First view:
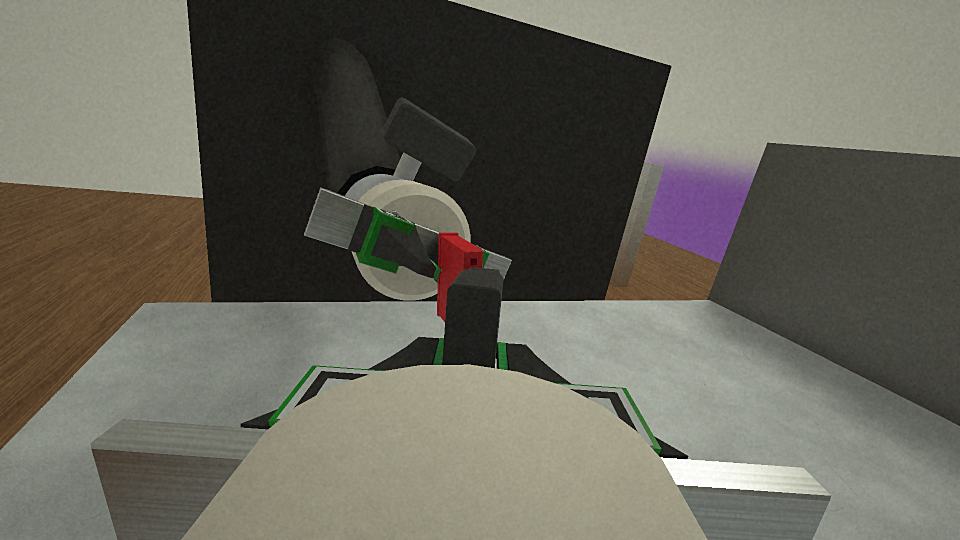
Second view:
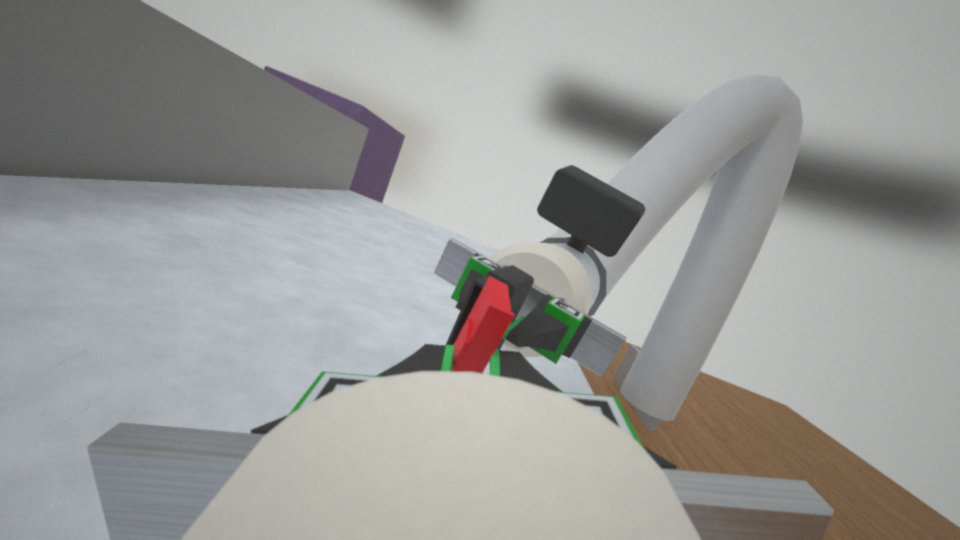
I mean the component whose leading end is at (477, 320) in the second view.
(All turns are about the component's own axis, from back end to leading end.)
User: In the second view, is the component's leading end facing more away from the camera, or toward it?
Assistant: Away
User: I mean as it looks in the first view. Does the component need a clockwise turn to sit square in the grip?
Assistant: Yes
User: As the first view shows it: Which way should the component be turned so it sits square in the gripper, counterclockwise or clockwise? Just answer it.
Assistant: Clockwise
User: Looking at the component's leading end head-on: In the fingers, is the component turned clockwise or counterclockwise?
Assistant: Counterclockwise
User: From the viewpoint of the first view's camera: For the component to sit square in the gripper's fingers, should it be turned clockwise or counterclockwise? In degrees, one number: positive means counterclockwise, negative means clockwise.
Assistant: -21
